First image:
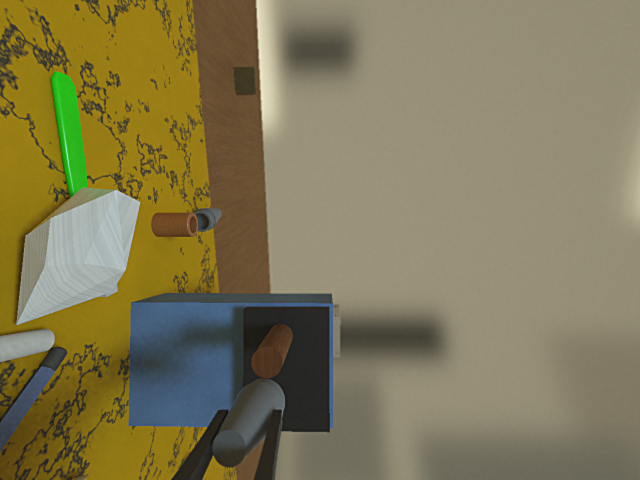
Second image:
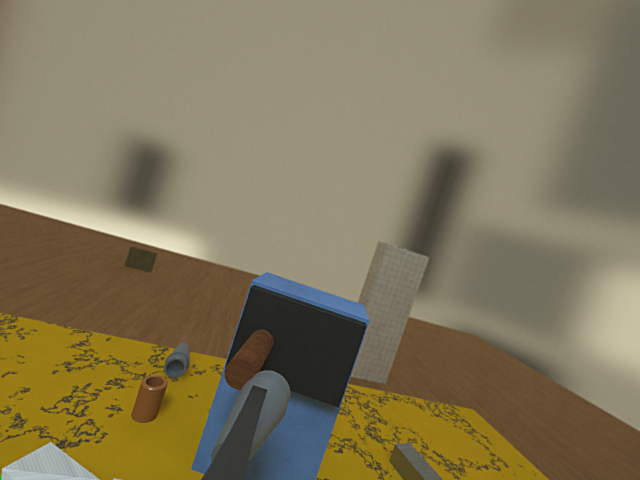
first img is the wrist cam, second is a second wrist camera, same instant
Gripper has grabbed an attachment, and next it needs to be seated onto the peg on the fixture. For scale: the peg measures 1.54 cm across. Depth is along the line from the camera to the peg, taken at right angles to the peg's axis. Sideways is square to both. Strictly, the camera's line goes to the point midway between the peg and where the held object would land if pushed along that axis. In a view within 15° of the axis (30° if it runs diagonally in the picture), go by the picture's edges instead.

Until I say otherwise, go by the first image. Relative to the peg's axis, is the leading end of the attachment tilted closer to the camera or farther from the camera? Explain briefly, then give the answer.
Leading end at (263, 401)
30 mm back along its center line: (241, 431)
If it were straight, that would be at (247, 441)
The difference has a component of 6.0 px closer to the camera
At about 2.69 px/mm, that's 6.0 / 2.69 = 2.2 mm
Its rear end leans asin(2.2 / 30) = 4° that way, so its leading end points farther from the camera
Final answer: farther
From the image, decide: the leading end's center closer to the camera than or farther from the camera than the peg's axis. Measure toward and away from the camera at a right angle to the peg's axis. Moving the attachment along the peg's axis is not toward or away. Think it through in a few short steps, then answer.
The first image: leading end at (263, 401), peg at (266, 362)
The second image: leading end at (269, 391), peg at (239, 374)
Let g be the gap along the axis, d the offset away from the first image's camera, and s the offset to the right in the first image
s ≈ 6.6 mm
In the first image it looks 15.4 mm out along the axis: 0.39 g + 0.92 d - 0.05 s = 15.4
In the second image it looks -1.2 mm out along the axis: 0.5 g + 0.15 d - 0.85 s = -1.2
Solving: g = 4.2 mm, d = 15.3 mm
Final answer: farther
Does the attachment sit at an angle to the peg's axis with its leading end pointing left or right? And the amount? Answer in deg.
7° right
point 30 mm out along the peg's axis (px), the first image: (251, 391)
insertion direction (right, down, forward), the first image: [0.02, 0.03, 1.00]
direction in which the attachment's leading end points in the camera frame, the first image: [0.10, 0.15, 0.98]
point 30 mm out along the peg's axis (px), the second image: (215, 410)
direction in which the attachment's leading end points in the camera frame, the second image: [0.18, -0.06, 0.98]
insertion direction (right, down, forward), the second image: [0.05, -0.03, 1.00]
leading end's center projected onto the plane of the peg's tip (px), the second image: (271, 386)
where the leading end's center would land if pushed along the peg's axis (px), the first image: (265, 396)
